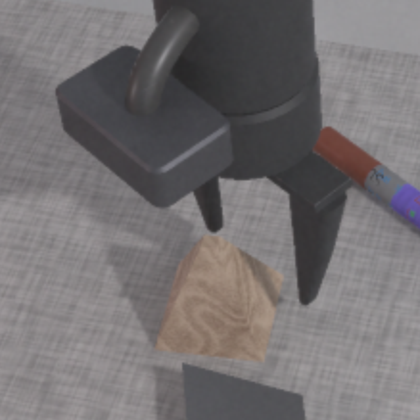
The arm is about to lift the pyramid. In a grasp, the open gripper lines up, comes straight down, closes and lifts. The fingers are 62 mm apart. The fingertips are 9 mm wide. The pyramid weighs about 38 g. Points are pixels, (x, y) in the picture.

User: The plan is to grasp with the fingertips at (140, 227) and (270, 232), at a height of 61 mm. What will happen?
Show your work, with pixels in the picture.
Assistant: Way in: clear.
Between the pads: nothing. They close 6 mm short of it.
Answer: The fingers miss it, and close on air.
